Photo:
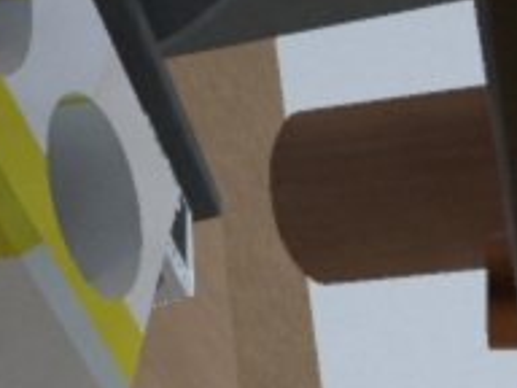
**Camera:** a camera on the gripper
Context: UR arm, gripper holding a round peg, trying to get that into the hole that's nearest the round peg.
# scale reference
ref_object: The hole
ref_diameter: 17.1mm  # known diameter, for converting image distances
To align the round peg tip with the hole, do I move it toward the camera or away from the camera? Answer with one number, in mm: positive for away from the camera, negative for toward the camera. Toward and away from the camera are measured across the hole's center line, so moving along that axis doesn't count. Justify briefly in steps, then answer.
Tip at [307, 200], hole at [98, 198]
Gap along the axis ≈ 15.6 mm
Pushed straight in, it lands at [134, 222]
Its miss has a component of 30.8 px away from the camera
Scale that way ≈ 4.61 px/mm
Offset = 30.8 / 4.61 = 6.7 mm
Answer: -6.7

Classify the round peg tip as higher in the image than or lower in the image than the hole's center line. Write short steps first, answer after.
Tip at [307, 200], hole at [98, 198]
Gap along the axis ≈ 15.6 mm
Pushed straight in, it lands at [134, 222]
Its miss has a component of 28.5 px down in the image
Scale that way ≈ 11.96 px/mm
Offset = 28.5 / 11.96 = 2.4 mm
Answer: Lower

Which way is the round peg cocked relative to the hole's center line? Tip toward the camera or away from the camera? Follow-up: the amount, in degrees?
Away, 13 degrees
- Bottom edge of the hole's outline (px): [119, 300]
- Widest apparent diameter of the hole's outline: 213 px
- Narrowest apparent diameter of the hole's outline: 84 px
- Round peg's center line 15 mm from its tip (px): [467, 180]
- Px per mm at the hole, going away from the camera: 5.0
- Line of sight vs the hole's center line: 67 degrees
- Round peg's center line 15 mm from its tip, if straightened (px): [474, 178]
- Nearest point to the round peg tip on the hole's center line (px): [283, 174]
